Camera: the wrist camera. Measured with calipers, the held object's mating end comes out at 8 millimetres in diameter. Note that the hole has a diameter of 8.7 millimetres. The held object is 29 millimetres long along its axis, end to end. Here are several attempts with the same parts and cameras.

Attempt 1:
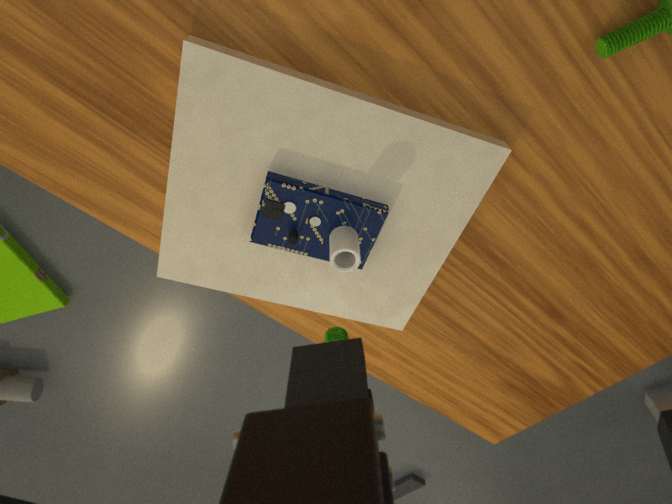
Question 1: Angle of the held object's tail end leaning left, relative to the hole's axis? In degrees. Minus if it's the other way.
0

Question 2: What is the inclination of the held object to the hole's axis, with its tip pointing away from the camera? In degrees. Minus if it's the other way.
7

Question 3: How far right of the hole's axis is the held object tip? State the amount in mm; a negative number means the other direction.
-4.7

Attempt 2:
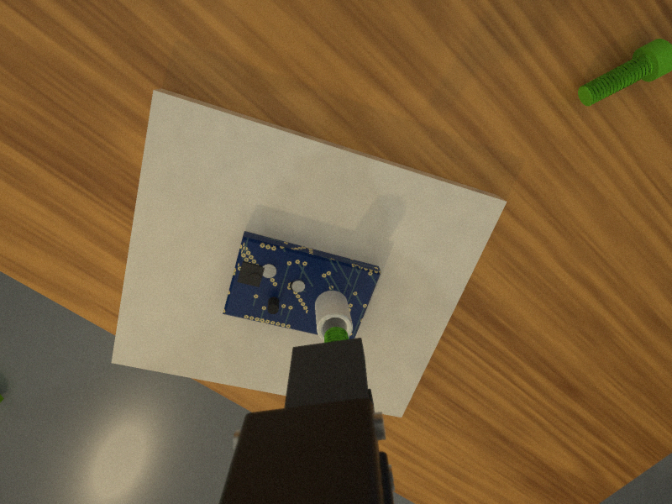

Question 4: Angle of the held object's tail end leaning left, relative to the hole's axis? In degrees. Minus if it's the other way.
5

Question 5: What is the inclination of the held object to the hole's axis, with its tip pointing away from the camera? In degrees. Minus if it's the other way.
-5

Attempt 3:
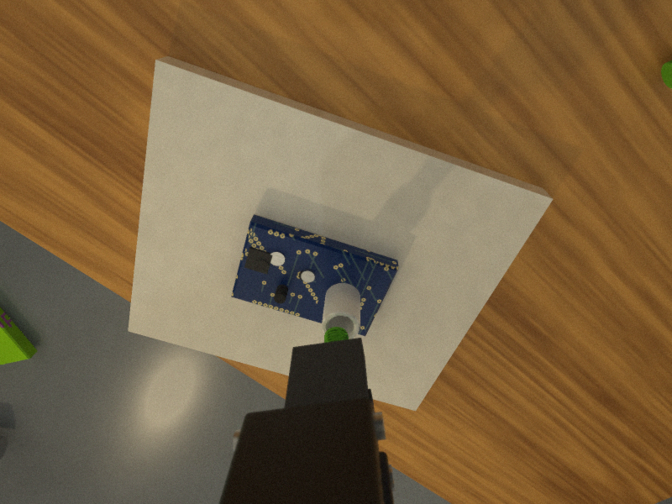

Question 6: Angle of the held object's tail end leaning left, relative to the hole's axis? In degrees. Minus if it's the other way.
-4

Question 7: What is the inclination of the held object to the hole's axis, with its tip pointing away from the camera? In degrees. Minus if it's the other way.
1

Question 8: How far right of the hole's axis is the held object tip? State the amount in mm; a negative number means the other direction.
-1.3

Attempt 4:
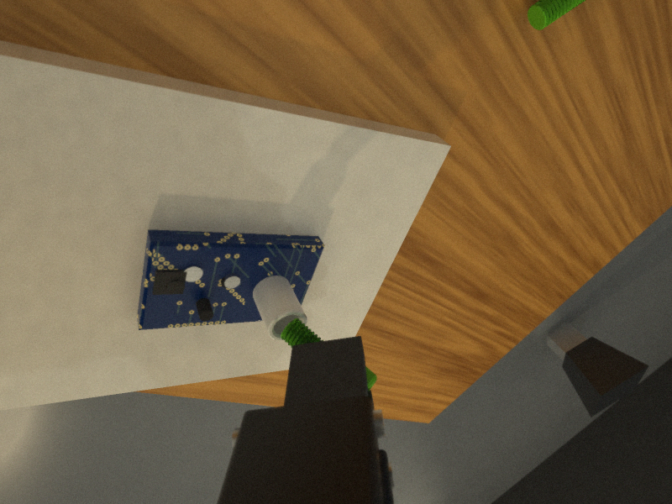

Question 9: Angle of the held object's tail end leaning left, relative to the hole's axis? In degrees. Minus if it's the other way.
-22

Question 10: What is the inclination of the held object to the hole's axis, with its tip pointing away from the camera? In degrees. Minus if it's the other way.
-20

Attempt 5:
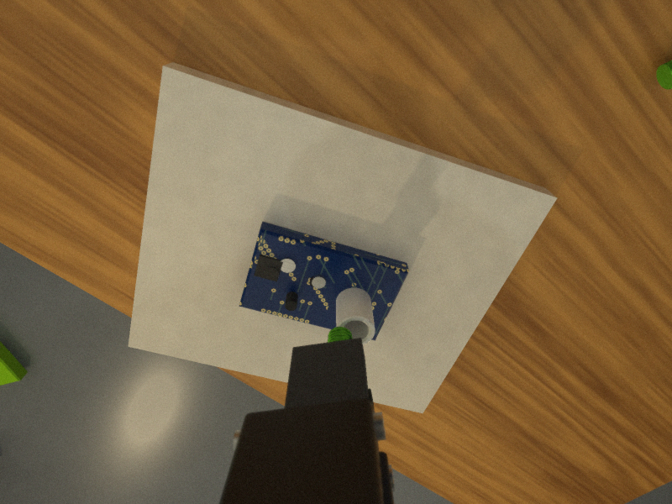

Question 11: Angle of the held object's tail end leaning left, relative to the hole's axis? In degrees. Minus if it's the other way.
4

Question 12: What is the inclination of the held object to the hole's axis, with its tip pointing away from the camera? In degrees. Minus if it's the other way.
0

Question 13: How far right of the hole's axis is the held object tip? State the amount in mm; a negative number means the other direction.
-5.1

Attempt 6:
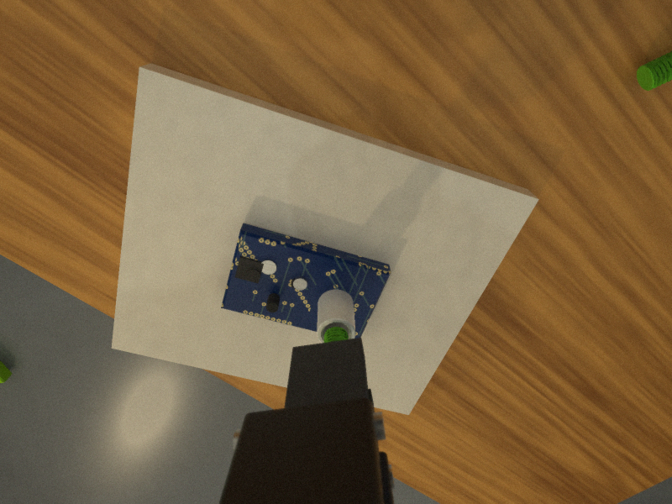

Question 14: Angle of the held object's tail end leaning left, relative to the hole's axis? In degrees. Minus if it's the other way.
0

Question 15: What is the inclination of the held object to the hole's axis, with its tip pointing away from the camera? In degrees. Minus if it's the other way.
0

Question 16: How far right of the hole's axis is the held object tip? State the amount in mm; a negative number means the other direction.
0.0

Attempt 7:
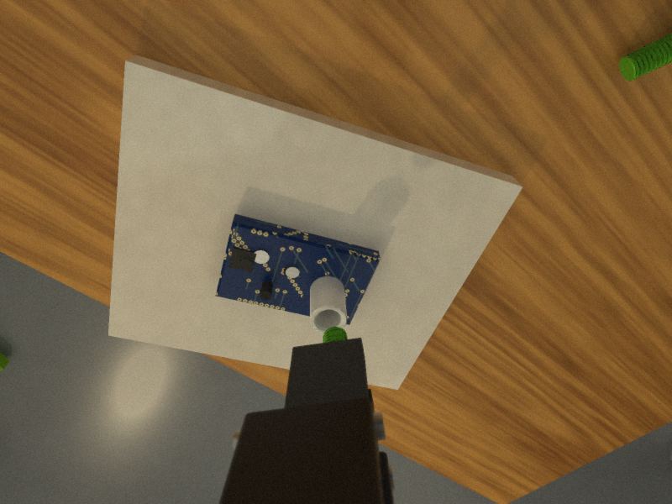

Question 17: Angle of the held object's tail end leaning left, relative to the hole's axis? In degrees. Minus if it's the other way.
1

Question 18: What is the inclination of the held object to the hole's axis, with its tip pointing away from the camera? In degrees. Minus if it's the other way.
4

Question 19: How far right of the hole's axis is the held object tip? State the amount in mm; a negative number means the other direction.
1.9

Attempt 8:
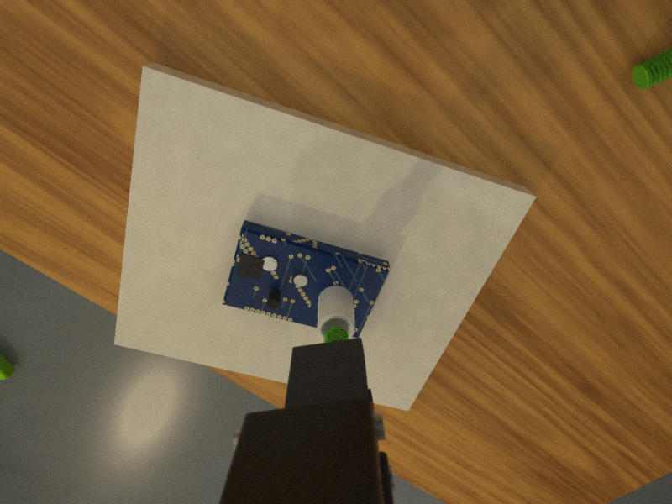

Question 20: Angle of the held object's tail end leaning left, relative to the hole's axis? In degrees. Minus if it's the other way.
0

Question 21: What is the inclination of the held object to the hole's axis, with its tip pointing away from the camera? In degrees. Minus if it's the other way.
0

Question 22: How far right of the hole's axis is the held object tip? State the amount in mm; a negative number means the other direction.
0.0
